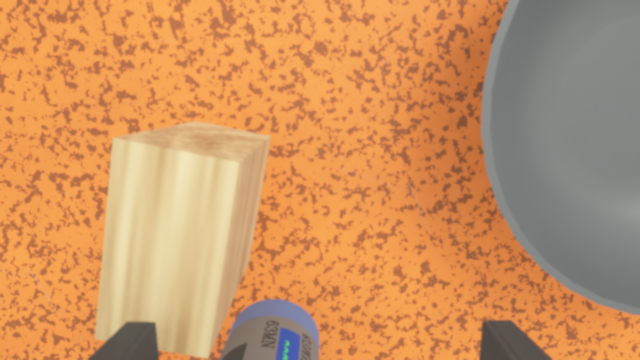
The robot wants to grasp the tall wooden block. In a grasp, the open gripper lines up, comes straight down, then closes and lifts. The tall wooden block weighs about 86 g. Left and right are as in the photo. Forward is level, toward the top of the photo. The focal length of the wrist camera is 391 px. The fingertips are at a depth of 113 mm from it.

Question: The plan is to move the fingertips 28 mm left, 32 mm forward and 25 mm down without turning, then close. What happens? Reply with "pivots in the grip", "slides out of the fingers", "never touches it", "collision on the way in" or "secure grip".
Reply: secure grip

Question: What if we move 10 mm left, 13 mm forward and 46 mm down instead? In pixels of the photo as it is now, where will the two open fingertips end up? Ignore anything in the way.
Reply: (177, 250) and (410, 249)

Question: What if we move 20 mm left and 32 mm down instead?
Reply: (138, 298) and (389, 297)

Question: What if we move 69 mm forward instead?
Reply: (135, 109) and (502, 108)

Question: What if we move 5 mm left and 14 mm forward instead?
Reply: (136, 307) and (464, 306)
